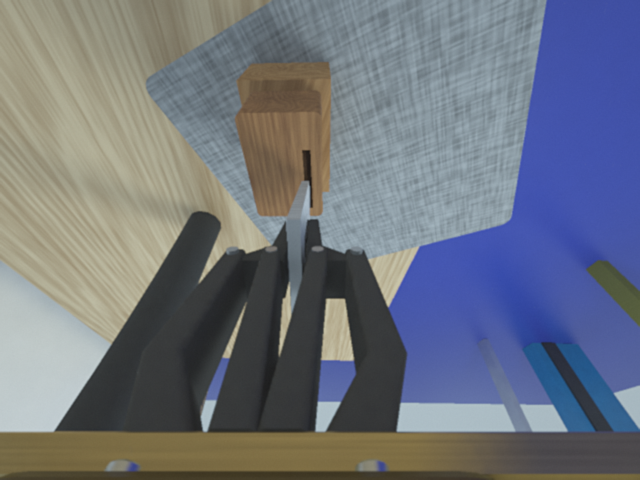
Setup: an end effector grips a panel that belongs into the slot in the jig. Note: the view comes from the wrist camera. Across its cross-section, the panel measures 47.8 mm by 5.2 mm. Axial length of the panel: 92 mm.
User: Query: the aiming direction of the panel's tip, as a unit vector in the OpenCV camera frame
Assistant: [-0.01, -0.37, 0.93]
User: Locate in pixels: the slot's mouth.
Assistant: x=308, y=181
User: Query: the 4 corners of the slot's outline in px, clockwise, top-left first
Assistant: x=302, y=149, x=310, y=149, x=313, y=207, x=306, y=207
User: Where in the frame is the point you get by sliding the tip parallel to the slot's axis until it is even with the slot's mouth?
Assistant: x=306, y=202
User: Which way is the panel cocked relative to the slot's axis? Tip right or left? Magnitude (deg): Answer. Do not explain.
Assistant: right, 2°
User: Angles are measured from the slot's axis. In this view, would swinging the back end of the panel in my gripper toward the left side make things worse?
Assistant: Yes
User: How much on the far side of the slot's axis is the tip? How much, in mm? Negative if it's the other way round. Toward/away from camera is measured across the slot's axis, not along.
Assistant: 18.6
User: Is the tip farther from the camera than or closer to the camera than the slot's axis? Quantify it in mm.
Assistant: farther, 18.6 mm
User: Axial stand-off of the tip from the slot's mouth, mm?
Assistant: 14.2 mm
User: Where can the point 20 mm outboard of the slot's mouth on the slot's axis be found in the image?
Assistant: x=307, y=197
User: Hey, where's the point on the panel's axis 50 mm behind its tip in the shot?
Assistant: x=302, y=238
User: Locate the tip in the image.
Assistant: x=306, y=213
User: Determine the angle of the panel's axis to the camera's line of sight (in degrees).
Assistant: 16°
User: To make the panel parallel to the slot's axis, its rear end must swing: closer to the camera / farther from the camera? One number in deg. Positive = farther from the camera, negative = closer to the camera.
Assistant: 24
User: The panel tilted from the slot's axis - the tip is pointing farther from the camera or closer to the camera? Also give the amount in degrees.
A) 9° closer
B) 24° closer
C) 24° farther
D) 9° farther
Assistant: C
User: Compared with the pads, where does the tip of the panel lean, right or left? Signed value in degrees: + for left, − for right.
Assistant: 0
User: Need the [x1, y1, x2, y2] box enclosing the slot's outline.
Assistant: [302, 149, 313, 207]
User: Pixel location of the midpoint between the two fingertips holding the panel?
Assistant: x=302, y=233
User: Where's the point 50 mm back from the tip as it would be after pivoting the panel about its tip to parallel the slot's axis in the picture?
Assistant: x=303, y=266
